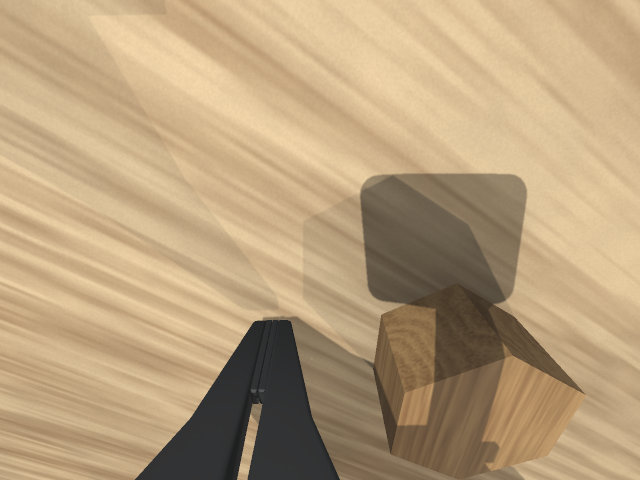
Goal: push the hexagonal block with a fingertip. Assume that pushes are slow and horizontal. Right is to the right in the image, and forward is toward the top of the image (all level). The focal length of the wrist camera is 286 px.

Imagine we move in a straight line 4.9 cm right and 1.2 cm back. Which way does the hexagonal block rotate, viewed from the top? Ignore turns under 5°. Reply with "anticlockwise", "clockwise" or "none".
none

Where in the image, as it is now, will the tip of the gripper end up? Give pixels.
[400, 348]

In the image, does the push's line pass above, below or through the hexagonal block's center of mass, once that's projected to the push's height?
Through it
